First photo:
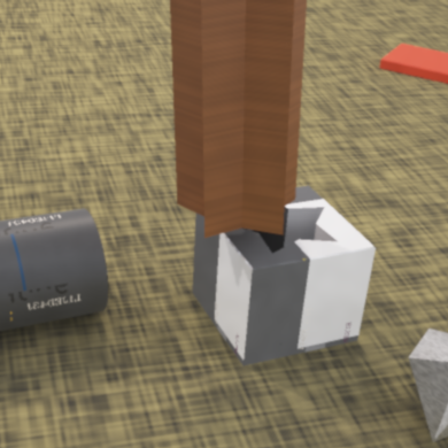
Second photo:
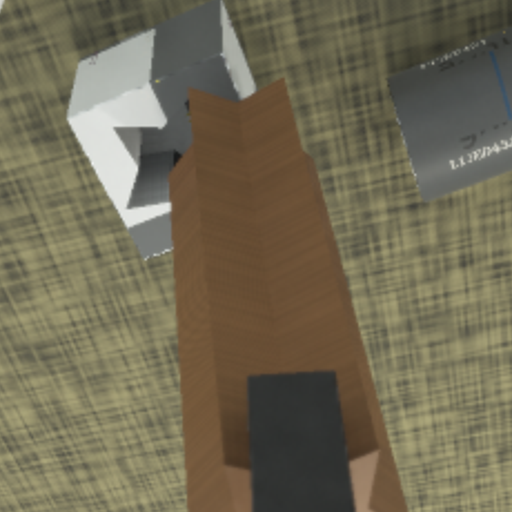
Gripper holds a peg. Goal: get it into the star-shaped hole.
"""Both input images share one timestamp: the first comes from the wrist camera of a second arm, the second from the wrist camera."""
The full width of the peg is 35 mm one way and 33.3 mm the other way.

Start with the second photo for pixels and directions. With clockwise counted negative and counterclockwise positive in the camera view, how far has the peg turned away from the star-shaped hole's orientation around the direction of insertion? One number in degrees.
-18°
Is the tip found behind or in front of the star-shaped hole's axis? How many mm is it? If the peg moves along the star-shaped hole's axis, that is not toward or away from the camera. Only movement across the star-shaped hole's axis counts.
in front, 9.5 mm
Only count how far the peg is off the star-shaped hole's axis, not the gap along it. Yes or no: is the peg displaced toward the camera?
Yes
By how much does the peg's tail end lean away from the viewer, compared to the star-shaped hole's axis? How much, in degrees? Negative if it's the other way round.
0
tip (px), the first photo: (238, 210)
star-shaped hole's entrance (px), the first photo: (283, 223)
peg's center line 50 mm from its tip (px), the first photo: (240, 34)
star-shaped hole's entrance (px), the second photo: (179, 164)
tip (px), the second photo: (239, 144)
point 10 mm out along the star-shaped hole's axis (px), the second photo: (178, 185)
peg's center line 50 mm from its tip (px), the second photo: (259, 263)
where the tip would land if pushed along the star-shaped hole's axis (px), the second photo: (238, 128)
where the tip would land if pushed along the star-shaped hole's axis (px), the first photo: (236, 236)
